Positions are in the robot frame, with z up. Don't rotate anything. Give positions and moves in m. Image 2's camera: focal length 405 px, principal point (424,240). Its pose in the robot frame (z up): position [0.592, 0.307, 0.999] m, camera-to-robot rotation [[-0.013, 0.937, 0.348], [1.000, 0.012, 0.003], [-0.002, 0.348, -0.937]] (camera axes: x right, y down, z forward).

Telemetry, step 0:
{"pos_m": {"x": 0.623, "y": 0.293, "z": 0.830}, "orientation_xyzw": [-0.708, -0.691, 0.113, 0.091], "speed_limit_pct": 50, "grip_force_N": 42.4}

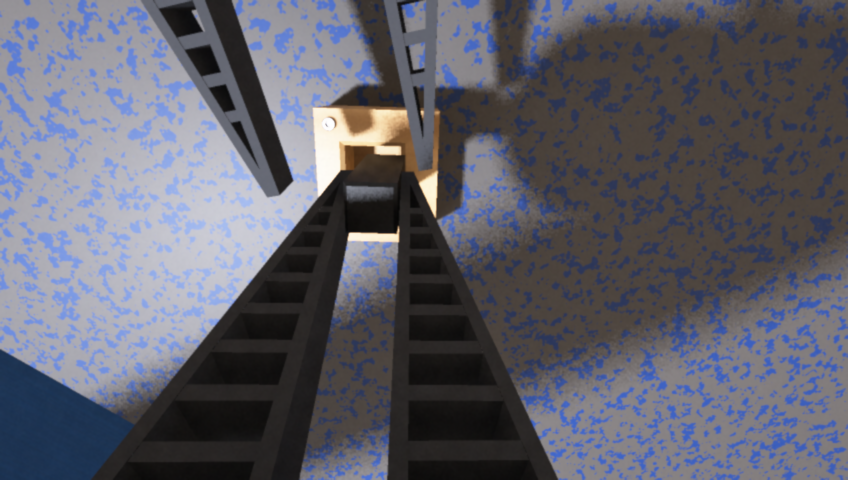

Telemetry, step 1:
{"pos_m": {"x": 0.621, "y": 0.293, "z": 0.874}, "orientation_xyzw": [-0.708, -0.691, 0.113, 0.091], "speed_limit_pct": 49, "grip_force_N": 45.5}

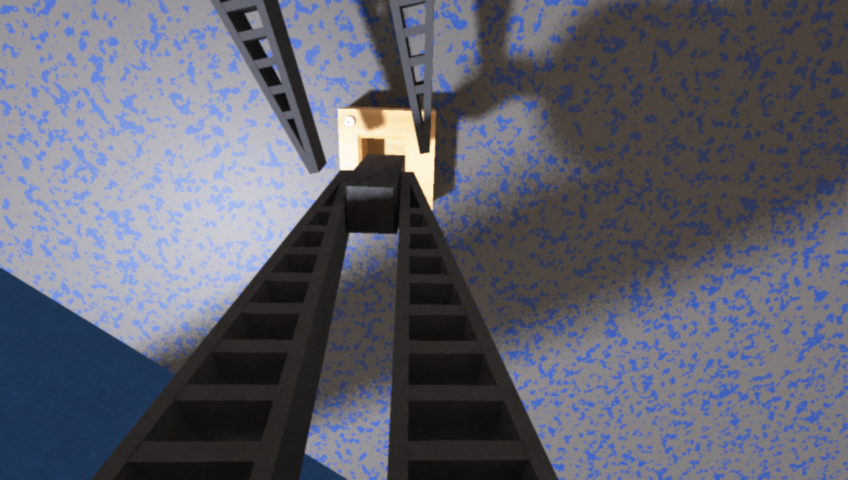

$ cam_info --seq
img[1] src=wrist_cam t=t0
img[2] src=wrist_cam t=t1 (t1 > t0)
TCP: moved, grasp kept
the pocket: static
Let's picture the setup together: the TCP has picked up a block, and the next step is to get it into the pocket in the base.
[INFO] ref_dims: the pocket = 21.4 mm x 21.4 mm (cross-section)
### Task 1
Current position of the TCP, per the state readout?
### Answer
{"x": 0.621, "y": 0.293, "z": 0.874}

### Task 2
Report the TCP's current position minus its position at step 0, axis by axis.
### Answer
{"x": -0.002, "y": 0.000, "z": 0.044}

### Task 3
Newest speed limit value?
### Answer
49%

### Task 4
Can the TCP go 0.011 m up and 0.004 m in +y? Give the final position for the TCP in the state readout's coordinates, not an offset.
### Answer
{"x": 0.621, "y": 0.297, "z": 0.885}
